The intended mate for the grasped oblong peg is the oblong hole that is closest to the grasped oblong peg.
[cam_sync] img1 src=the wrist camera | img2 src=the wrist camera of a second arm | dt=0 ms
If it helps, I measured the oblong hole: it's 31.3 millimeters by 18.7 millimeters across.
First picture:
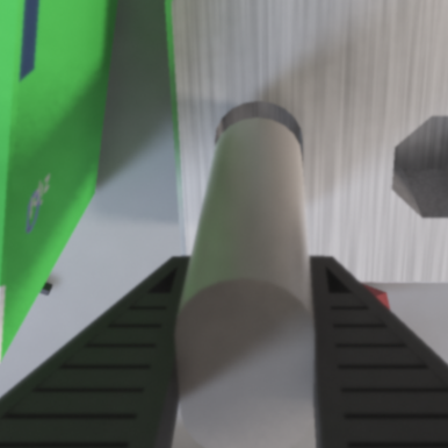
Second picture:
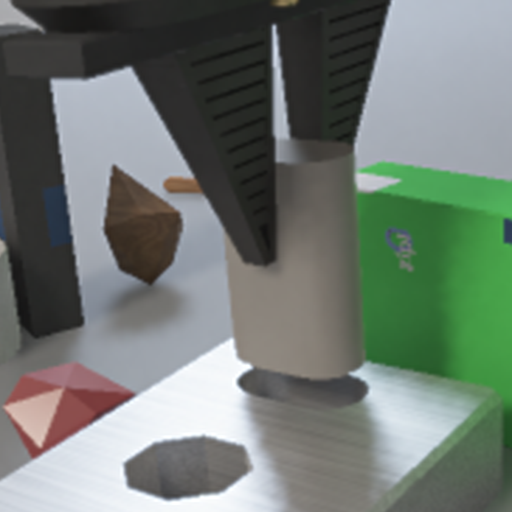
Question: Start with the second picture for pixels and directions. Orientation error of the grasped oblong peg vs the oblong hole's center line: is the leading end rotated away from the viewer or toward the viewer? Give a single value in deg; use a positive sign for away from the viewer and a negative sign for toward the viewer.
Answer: 0.1
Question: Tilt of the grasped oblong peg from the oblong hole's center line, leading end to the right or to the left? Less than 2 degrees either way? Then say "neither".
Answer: neither
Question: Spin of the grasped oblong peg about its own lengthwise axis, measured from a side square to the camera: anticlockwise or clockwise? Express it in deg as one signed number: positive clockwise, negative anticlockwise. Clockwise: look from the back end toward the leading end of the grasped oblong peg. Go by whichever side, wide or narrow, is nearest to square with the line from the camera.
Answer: 34.3
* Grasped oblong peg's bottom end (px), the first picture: x=258, y=185
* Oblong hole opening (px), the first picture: x=259, y=168
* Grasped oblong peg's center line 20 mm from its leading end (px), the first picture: x=254, y=247
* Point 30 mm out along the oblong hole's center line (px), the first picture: x=252, y=257
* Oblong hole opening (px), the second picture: x=301, y=384
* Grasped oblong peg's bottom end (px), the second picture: x=298, y=356
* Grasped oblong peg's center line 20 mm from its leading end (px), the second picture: x=292, y=270
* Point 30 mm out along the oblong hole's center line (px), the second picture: x=292, y=256
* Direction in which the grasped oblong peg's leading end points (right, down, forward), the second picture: [0.11, 0.93, 0.35]
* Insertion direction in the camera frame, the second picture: [0.10, 0.93, 0.35]
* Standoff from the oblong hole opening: 6.9 mm
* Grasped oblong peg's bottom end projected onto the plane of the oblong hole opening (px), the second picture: x=300, y=384
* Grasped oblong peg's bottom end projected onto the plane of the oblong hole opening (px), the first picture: x=259, y=168
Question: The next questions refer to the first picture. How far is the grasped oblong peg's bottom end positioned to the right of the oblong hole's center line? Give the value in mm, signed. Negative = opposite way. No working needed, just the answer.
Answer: 0.0
